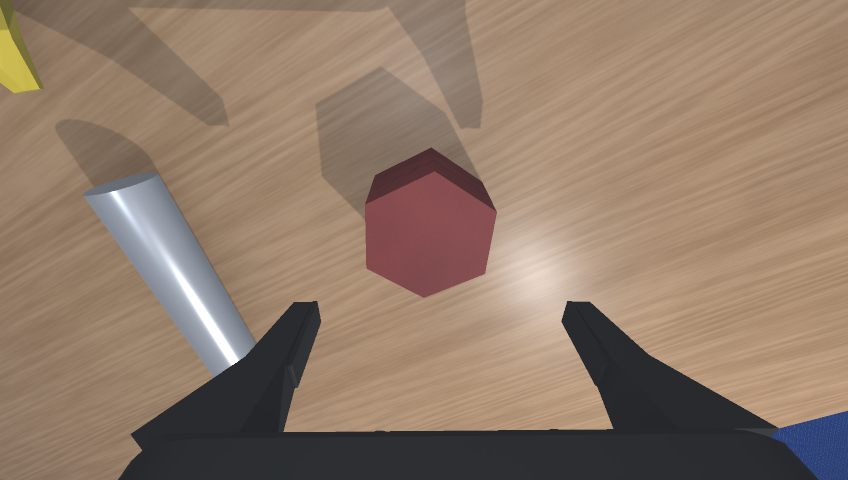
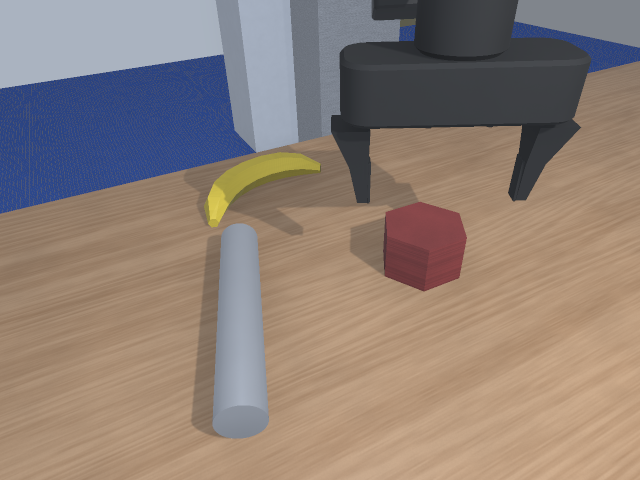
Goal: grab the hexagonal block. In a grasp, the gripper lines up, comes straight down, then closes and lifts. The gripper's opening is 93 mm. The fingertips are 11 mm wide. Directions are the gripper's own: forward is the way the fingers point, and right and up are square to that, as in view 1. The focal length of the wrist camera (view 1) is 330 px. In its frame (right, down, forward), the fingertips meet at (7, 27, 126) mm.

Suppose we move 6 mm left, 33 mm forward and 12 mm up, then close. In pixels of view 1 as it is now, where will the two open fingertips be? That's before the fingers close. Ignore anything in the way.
(321, 239) and (528, 239)

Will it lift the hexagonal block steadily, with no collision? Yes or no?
Yes

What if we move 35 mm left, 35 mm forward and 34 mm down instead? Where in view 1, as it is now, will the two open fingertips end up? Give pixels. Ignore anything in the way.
(277, 313) and (456, 313)

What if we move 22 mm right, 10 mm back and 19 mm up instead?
(372, 287) and (655, 287)

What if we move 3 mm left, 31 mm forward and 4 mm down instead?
(330, 271) and (528, 271)

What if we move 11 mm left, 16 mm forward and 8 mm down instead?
(306, 299) and (520, 299)
